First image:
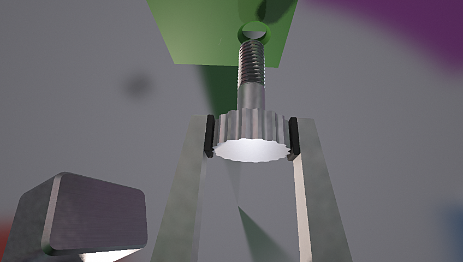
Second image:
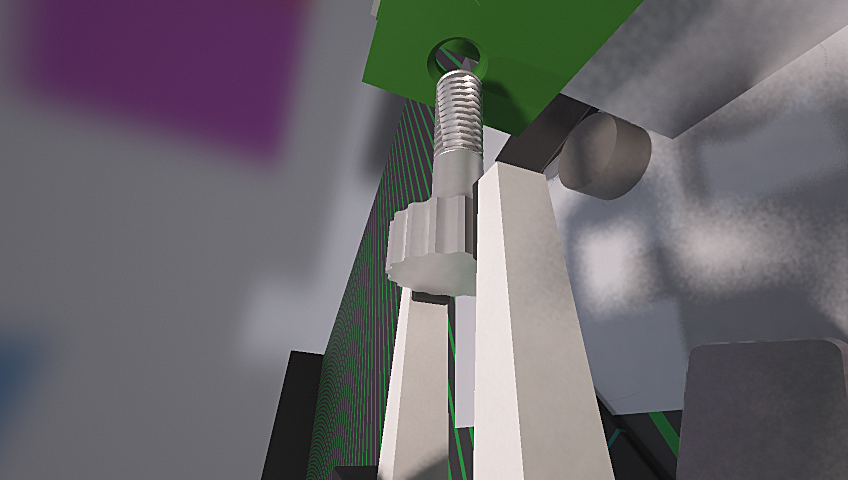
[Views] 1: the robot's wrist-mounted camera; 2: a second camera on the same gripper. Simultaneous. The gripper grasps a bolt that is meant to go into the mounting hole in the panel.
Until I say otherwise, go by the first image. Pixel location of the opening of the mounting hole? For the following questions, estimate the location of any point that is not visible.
(254, 35)

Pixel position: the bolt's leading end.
(251, 48)

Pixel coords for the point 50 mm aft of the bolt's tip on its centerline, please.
(250, 148)

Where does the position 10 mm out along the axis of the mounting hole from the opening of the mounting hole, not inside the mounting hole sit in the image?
(253, 51)

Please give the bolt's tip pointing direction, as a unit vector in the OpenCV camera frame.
[0.05, -0.92, 0.40]

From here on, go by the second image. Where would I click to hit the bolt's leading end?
(459, 87)

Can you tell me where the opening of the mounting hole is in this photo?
(457, 65)

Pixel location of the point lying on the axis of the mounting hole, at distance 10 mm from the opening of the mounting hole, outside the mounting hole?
(455, 92)

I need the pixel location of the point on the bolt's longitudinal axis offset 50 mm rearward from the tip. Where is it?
(456, 270)

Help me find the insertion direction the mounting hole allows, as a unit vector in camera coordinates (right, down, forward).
[0.08, -0.90, 0.43]

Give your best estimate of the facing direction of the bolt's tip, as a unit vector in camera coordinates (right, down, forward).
[0.05, -0.92, 0.40]

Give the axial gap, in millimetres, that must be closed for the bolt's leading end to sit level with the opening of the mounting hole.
8.9 mm

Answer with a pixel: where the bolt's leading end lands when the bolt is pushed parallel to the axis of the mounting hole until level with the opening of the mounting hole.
(460, 63)

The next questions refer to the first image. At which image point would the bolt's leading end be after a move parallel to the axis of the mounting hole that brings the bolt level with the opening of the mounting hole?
(252, 34)

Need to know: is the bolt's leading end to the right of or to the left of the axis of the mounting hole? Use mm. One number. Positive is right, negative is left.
-0.9

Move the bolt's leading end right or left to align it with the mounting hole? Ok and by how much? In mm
Right, 0.9 mm

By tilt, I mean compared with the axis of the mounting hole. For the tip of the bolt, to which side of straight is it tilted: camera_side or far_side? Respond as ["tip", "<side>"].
["tip", "far_side"]

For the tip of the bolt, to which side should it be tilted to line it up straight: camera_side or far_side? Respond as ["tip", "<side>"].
["tip", "camera_side"]

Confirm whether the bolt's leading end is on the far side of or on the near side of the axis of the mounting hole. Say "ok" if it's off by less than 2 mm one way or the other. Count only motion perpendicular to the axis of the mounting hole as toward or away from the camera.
ok

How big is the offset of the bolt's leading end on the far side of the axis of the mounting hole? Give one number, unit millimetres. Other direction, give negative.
-0.6

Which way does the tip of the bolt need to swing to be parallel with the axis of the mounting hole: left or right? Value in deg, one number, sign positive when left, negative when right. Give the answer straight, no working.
-1
